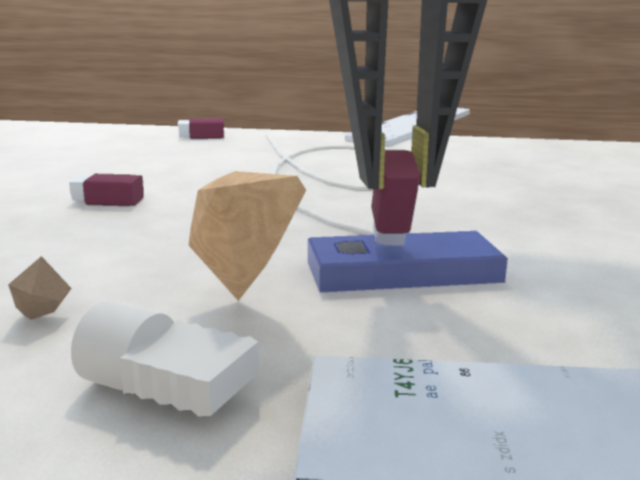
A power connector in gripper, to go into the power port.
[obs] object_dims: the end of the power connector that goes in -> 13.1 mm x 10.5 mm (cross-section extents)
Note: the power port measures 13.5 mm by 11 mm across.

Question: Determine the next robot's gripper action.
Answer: Swing the power connector's top 4.2 deg left and 20.9 deg farther from the camera, pivoting on its lower end. Turn it 3.6 deg counterclockwise, as seen from its top. Shift the power connector 14 mm left and 2 mm closer to the camera. Then guide it straight in.
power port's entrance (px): [351, 247]
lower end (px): [387, 235]
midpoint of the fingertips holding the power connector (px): [396, 182]
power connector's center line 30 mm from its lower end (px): [397, 171]
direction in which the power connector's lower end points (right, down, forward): [-0.06, 0.76, 0.65]
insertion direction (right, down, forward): [-0.02, 0.94, 0.33]
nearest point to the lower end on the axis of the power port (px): [351, 235]
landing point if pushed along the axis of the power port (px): [387, 246]
